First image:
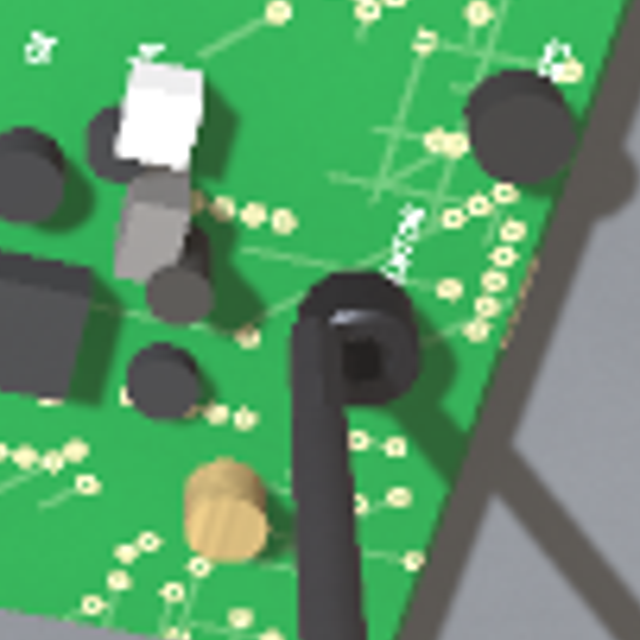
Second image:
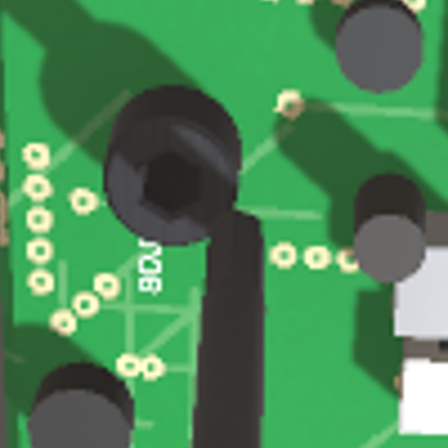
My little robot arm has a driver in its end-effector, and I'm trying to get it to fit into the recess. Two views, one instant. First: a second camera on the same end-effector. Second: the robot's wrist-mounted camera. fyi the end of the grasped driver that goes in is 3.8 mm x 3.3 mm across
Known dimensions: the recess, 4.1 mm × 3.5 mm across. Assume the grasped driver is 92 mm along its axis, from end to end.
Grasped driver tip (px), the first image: (313, 336)
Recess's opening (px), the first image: (362, 363)
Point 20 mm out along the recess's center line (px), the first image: (391, 563)
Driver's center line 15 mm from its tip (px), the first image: (322, 479)
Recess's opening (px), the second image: (170, 185)
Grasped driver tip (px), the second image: (236, 233)
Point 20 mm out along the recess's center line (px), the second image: (144, 335)
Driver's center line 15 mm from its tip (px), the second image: (231, 346)
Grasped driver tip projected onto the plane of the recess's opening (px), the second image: (237, 225)
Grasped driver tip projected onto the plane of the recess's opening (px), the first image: (312, 325)
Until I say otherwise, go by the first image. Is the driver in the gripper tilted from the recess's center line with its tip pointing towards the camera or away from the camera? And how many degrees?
0°
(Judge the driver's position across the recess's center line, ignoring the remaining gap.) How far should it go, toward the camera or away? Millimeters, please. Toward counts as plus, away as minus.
-4 mm
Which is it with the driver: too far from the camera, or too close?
Too close to the camera, 4 mm.
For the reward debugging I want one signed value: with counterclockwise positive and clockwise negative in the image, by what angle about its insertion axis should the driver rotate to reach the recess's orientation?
-7°
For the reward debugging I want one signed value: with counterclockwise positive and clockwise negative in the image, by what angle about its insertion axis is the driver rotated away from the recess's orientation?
7°
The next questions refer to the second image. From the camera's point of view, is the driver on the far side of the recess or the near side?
The far side
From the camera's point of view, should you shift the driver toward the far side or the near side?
The near side
